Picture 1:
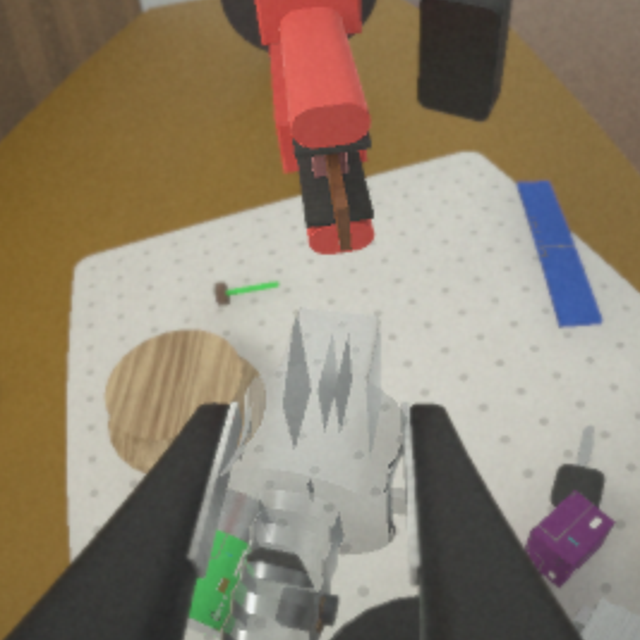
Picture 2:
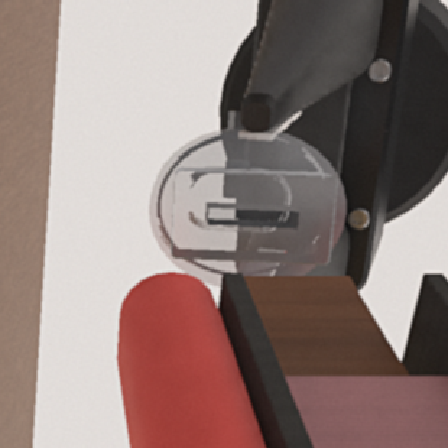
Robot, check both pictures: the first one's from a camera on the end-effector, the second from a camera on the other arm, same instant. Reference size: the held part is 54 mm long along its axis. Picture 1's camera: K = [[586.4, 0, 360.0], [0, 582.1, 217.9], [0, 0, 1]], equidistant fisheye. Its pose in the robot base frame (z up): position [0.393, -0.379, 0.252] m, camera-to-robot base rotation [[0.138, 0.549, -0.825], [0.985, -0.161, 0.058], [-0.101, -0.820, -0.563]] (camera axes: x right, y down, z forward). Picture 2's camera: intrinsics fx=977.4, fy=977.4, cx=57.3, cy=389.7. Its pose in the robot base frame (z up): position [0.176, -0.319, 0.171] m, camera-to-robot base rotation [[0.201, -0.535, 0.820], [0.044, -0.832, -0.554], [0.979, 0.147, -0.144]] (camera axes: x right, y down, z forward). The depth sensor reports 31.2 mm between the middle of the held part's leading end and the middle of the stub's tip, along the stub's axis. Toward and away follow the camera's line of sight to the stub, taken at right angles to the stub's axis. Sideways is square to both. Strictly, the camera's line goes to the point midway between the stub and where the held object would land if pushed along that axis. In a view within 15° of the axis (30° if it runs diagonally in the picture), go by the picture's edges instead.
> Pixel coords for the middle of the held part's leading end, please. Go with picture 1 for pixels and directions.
[343, 356]
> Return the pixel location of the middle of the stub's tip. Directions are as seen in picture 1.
[344, 230]
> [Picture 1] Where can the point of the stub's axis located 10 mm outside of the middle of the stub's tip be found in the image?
[351, 266]
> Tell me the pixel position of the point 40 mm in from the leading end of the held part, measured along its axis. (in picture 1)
[290, 571]
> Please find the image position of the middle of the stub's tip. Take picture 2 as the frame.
[294, 284]
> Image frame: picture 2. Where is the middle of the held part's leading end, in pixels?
[253, 218]
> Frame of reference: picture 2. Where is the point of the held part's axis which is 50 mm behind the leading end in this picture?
[233, 196]
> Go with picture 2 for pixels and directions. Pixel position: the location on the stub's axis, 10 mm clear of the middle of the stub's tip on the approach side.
[277, 250]
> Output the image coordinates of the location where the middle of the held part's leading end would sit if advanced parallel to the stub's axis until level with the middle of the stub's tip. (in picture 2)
[300, 316]
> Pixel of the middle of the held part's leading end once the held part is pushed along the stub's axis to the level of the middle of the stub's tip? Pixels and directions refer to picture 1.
[322, 228]
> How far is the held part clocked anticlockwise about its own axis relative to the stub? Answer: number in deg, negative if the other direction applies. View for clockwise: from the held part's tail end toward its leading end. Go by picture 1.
0
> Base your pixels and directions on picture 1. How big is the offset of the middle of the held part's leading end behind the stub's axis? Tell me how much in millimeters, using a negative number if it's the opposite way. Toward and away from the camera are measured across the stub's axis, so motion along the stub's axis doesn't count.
-1.7
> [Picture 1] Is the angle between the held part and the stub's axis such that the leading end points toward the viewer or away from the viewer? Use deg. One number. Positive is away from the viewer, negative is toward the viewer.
9
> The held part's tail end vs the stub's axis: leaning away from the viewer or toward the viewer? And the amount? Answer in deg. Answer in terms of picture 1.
Toward, 9°
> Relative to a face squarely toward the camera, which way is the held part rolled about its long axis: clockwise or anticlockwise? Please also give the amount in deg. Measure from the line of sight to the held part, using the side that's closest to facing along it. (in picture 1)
Anticlockwise, 11°
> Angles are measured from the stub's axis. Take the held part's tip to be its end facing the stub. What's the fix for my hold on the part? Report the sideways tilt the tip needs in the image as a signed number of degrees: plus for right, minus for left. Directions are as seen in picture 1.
-18°
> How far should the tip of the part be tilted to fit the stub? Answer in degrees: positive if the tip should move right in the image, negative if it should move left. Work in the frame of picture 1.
-18°
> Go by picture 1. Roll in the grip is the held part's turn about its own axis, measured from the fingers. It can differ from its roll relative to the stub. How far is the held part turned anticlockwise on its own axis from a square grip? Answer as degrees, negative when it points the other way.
0
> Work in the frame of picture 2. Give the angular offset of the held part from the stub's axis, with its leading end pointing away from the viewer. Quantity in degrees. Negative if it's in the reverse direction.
-20
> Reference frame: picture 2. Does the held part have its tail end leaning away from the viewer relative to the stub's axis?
Yes
